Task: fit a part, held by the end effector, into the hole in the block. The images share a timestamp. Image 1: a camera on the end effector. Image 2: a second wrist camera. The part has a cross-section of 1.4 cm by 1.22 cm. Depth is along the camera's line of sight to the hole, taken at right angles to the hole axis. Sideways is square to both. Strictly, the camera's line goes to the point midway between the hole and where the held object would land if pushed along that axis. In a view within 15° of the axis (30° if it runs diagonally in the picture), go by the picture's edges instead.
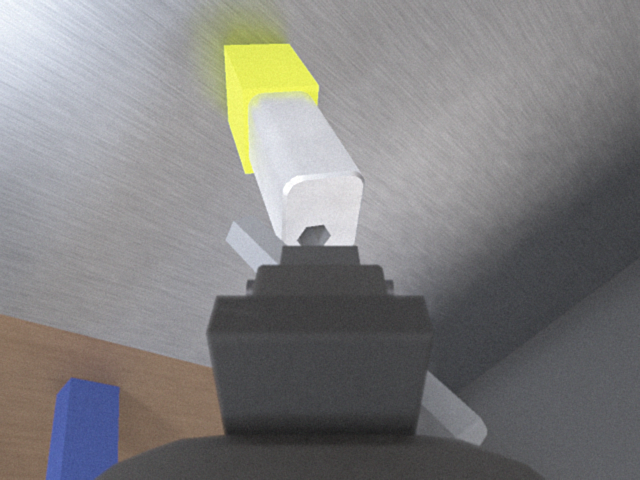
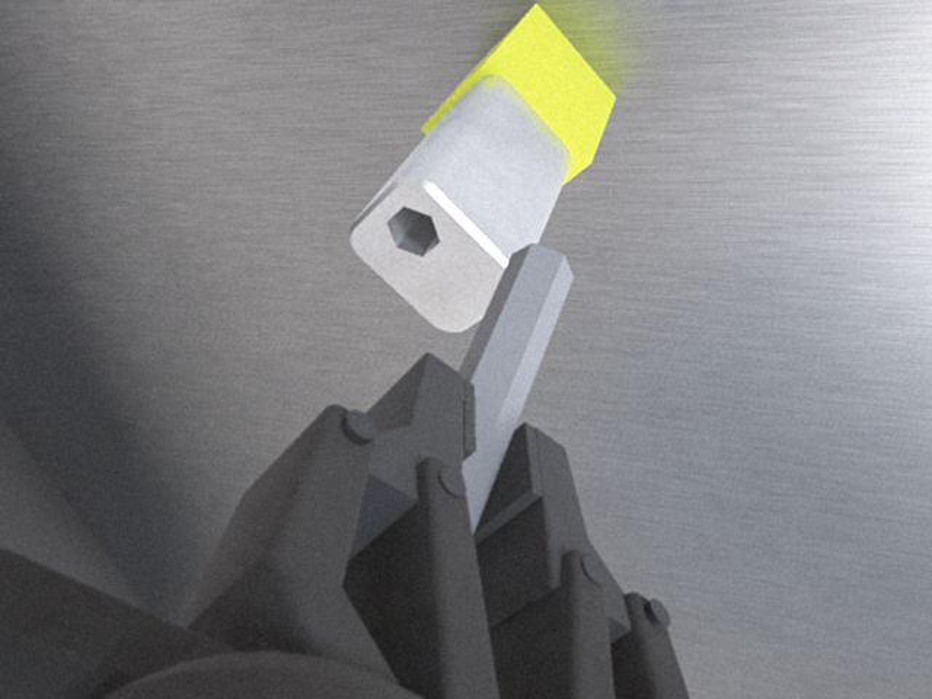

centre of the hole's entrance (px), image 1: (314, 237)
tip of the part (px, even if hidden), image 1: (243, 232)
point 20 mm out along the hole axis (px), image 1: (329, 272)
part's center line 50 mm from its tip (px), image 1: (331, 317)
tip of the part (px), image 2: (543, 262)
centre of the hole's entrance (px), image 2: (413, 232)
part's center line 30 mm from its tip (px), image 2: (494, 379)
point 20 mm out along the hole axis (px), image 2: (382, 276)
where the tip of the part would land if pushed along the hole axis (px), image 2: (558, 226)
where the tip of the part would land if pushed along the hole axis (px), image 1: (236, 204)
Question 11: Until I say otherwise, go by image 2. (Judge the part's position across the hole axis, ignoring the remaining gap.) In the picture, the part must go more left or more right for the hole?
More left
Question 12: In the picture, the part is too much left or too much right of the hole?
Too much right
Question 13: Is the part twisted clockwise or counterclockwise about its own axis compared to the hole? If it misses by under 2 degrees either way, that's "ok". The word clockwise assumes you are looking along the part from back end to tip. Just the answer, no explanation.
ok
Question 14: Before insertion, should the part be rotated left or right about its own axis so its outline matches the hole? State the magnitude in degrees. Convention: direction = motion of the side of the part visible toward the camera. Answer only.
right, 0.6 degrees
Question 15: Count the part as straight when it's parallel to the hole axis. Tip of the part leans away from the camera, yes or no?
No
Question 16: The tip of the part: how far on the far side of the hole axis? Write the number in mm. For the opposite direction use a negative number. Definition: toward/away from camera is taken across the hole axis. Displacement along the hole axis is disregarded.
-22
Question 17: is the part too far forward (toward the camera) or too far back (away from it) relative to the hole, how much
too far forward, 22 mm
